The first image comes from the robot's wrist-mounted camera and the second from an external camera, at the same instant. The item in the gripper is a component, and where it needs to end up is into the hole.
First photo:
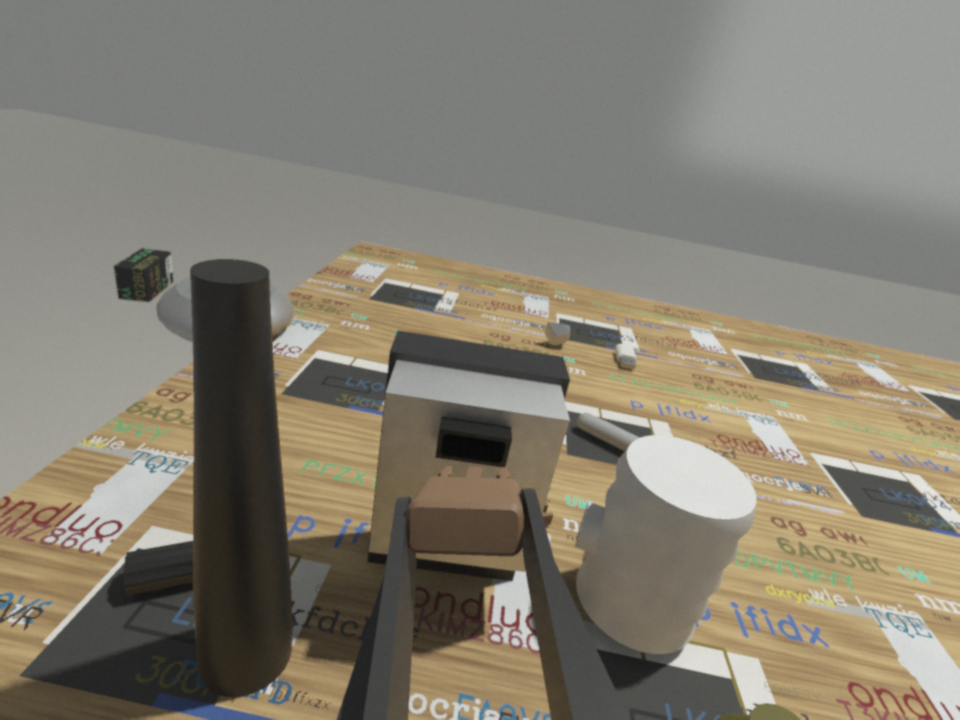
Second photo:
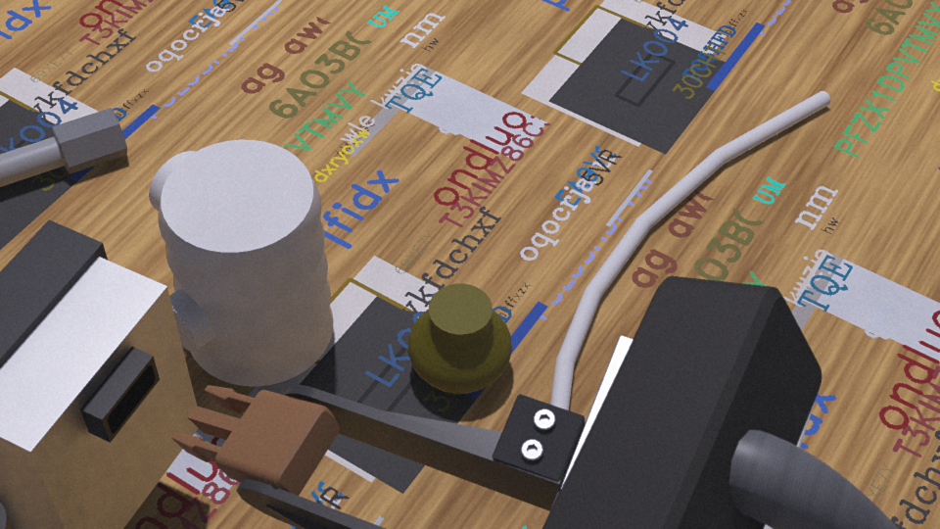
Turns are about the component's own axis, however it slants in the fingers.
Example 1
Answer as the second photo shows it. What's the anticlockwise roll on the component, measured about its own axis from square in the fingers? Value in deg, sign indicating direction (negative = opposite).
-4.5
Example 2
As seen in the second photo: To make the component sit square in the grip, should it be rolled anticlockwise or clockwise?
anticlockwise
